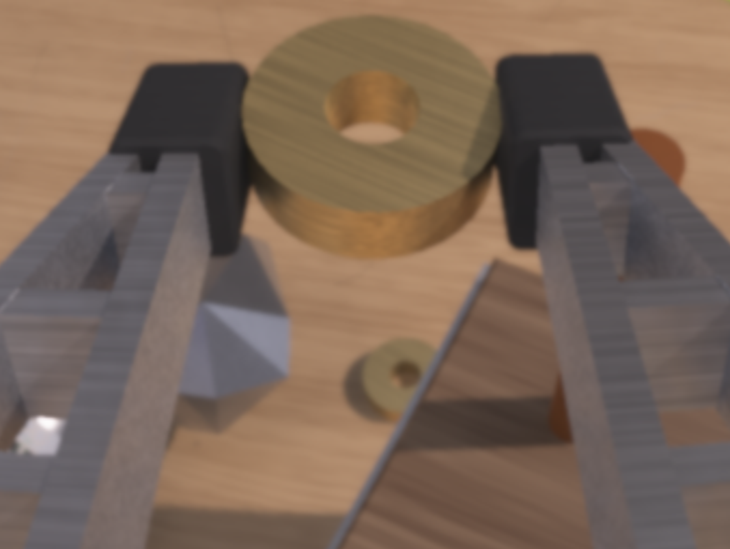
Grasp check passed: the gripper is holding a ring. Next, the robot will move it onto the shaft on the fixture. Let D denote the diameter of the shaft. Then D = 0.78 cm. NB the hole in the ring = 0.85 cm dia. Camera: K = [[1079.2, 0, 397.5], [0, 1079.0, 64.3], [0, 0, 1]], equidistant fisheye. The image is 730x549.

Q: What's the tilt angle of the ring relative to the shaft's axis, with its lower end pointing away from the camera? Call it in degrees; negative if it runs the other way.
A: -0.6
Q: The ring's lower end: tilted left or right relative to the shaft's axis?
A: Left
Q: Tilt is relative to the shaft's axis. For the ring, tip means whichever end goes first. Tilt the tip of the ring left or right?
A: Right
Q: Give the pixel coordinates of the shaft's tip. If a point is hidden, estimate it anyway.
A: (646, 159)
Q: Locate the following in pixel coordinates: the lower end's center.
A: (371, 157)
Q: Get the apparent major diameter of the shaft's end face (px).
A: 80 px
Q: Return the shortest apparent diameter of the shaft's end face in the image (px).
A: 62 px
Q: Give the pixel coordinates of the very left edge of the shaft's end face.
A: (606, 155)
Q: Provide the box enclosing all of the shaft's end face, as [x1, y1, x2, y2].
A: [606, 128, 685, 192]
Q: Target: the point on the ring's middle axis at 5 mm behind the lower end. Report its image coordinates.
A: (372, 123)
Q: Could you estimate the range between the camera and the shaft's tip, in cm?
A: 10.4 cm
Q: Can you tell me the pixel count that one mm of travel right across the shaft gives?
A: 10.3
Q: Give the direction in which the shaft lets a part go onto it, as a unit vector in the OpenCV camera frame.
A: [0.02, 0.68, 0.73]
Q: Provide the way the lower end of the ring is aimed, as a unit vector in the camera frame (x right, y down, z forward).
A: [-0.03, 0.68, 0.73]
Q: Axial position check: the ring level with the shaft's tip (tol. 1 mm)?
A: Yes
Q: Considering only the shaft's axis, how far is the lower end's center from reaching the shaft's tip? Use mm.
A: 1 mm
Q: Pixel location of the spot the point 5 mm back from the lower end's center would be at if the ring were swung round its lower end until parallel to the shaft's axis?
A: (369, 123)
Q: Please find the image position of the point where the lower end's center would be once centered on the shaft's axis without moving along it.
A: (647, 154)
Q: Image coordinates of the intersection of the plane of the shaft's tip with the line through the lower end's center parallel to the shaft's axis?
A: (371, 162)
